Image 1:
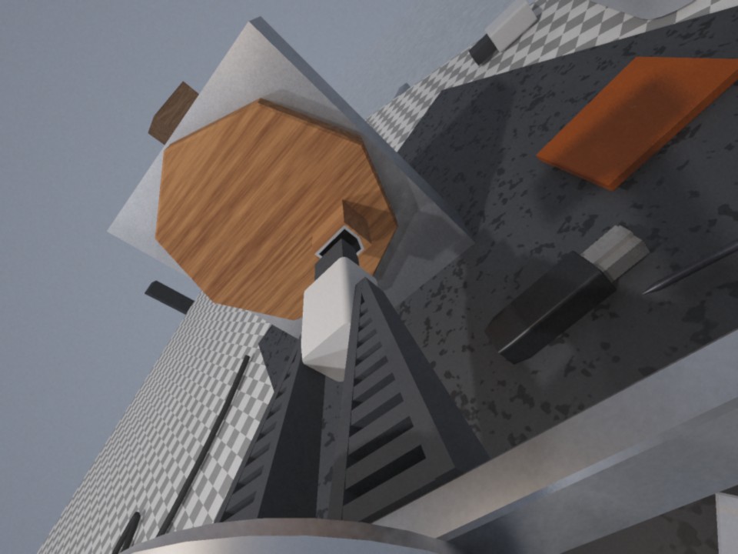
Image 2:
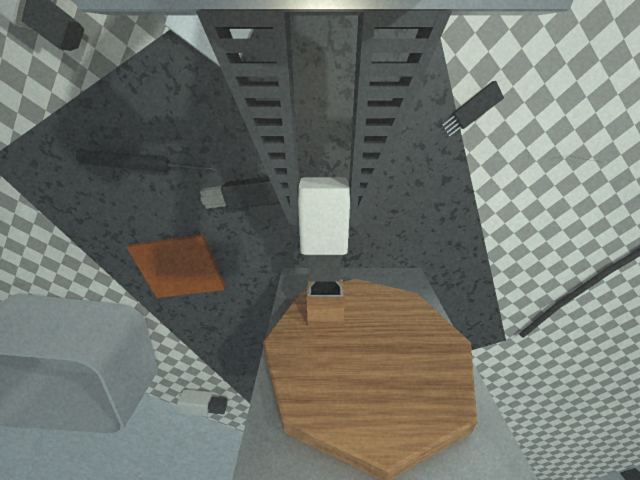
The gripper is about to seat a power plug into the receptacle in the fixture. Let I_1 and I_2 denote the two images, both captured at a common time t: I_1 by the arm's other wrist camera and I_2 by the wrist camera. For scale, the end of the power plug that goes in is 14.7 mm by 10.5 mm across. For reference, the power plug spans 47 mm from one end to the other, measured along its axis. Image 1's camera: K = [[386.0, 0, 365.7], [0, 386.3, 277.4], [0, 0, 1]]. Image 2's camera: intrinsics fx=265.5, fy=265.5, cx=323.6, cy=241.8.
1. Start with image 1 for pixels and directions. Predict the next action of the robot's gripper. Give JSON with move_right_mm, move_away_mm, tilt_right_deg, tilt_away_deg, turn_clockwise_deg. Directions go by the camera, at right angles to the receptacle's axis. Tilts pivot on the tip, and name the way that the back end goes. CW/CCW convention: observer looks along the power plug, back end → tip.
{"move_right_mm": 1.5, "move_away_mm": 2.7, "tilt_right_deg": 0, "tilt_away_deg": 0, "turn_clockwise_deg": 0}
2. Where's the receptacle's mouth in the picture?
(341, 249)
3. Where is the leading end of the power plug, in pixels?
(338, 258)
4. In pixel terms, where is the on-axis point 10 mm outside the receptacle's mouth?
(342, 263)
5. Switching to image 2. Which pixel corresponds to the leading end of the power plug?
(324, 275)
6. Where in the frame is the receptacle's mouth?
(325, 288)
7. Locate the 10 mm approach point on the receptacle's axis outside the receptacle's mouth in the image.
(325, 272)
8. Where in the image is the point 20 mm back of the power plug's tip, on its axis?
(324, 240)
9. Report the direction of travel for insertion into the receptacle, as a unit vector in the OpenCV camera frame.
[0.00, 0.87, 0.49]
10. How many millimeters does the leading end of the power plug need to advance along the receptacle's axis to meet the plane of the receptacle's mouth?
10.5 mm
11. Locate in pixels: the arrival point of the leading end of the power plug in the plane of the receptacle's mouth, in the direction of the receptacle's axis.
(324, 291)
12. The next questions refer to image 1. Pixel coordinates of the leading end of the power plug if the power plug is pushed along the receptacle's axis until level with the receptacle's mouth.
(337, 243)
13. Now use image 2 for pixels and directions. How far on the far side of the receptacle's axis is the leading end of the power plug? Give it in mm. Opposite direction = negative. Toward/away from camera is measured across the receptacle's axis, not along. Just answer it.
-3.0
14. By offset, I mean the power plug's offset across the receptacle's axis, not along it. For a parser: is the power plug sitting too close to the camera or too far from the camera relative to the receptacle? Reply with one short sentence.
It is too close to the camera.
